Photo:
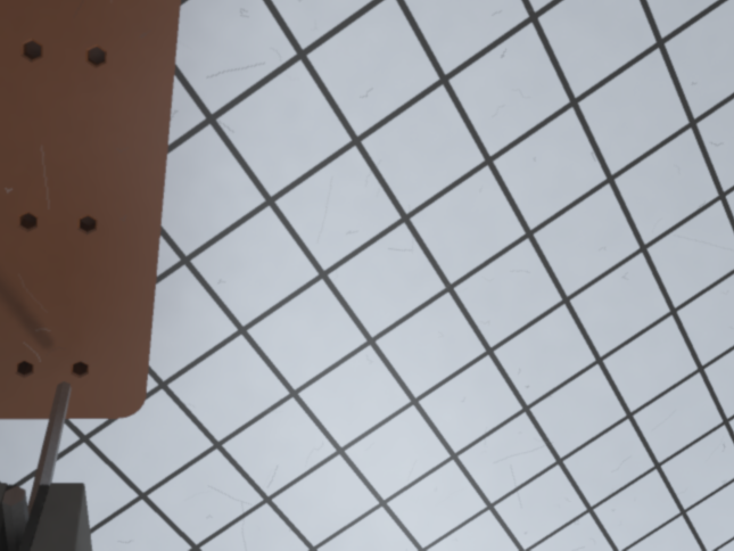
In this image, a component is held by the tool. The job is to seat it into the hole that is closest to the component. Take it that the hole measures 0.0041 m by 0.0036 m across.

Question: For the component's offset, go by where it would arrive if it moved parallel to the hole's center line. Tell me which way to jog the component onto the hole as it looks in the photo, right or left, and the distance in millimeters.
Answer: Right, 3 millimeters
